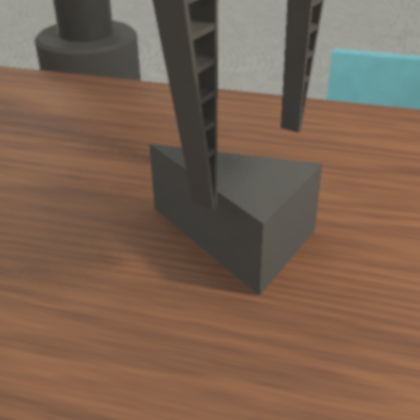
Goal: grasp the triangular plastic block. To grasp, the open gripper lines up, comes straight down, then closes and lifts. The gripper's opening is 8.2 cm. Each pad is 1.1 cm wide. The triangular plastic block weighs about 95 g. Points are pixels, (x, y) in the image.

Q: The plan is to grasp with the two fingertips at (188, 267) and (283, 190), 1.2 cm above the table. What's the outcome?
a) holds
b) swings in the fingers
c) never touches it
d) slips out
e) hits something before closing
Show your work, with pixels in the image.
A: Way in: clear.
The fingers overlap it by 3.0 cm from their tips.
Width at the pads: 4.3 cm
Once gripped, the pads press on it about 20° from head-on.
Weight: about 95 g
Center of mass: (241, 209), 0.1 cm horizontally from the middle of where it's gripped
The pads can hold that.
Answer: a
